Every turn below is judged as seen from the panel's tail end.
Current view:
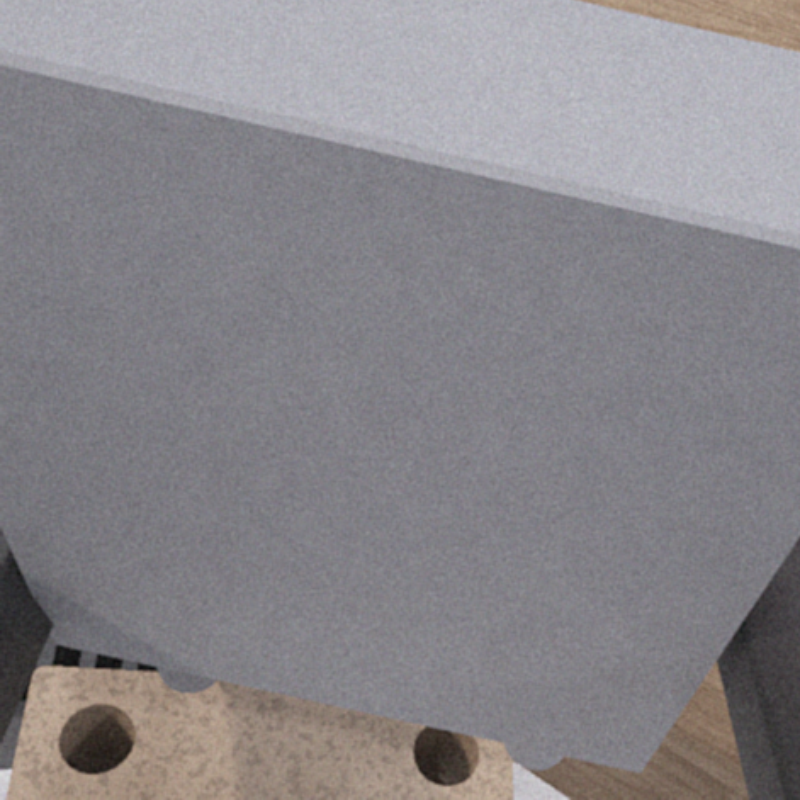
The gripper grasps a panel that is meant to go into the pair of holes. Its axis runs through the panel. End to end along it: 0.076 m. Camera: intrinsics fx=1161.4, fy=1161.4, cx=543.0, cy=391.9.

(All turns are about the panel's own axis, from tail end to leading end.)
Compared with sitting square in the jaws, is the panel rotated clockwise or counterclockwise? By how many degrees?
clockwise, 12.4 degrees
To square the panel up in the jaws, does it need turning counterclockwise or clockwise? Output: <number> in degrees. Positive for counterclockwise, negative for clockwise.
12.4
